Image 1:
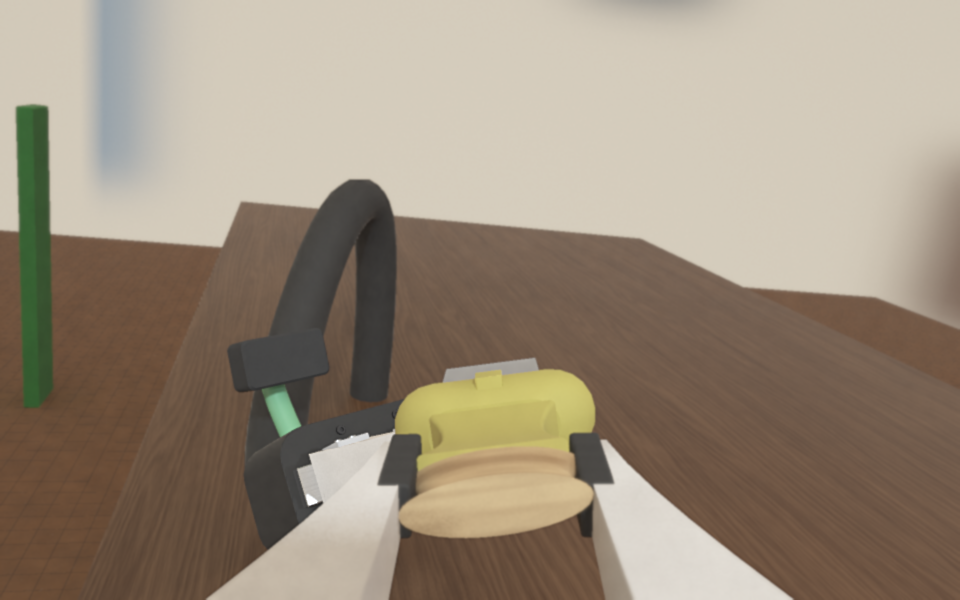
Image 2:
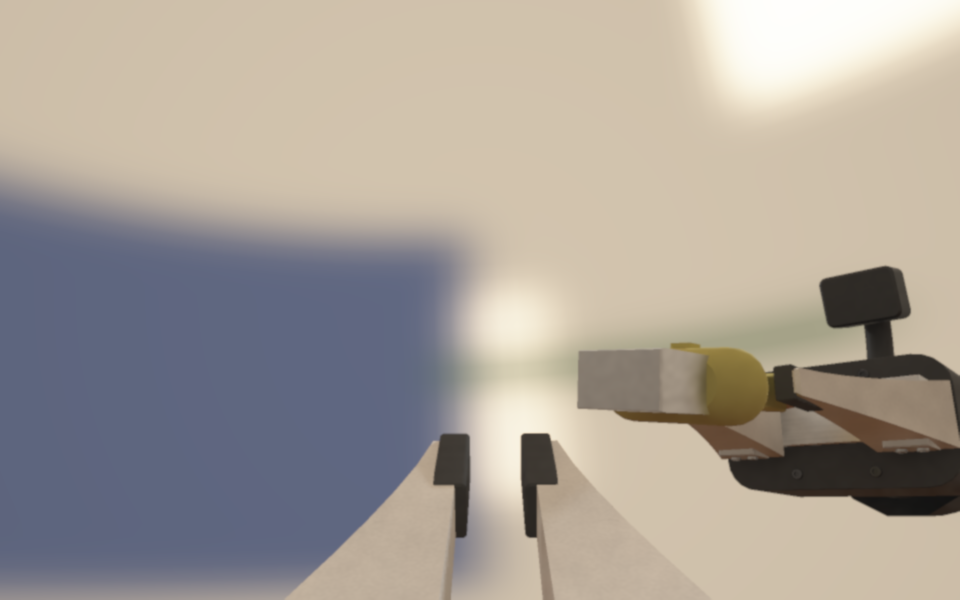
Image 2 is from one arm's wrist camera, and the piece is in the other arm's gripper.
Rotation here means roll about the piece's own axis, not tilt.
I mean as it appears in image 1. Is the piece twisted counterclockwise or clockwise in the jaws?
counterclockwise

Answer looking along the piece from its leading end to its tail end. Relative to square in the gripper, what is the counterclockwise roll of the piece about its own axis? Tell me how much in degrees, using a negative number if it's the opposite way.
-7
